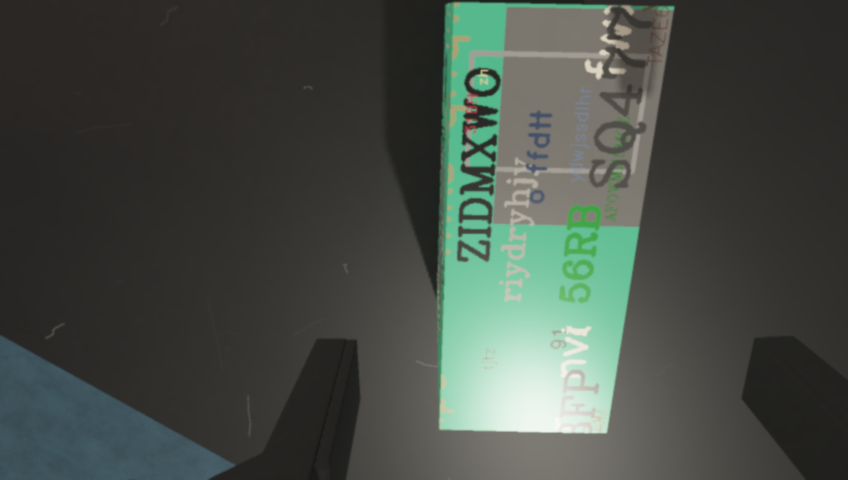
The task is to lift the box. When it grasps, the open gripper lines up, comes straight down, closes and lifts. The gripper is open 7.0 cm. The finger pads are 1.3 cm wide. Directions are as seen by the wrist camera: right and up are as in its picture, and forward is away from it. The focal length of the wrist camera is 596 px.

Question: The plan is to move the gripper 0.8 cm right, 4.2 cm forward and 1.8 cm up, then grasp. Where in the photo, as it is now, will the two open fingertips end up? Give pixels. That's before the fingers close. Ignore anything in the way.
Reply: [410, 261] and [689, 259]

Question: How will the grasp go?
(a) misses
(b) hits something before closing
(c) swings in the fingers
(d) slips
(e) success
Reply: a

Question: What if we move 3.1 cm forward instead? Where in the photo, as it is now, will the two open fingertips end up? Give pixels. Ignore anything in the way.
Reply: [373, 339] and [674, 337]

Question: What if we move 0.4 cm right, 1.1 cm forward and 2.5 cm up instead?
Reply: [385, 231] and [738, 229]
